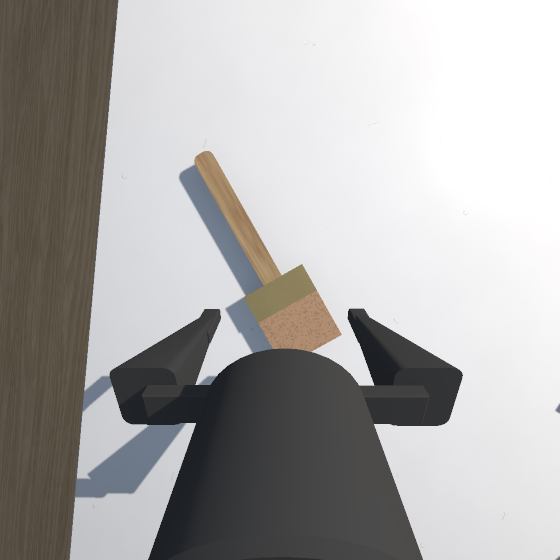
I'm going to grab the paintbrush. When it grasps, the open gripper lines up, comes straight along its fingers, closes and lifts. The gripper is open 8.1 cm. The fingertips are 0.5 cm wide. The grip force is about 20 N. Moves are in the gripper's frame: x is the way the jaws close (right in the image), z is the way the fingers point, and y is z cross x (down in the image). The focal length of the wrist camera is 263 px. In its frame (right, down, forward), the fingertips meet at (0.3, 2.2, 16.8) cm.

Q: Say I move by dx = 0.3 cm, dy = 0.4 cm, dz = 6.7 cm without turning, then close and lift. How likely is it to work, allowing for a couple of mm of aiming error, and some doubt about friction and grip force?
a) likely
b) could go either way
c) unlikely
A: b
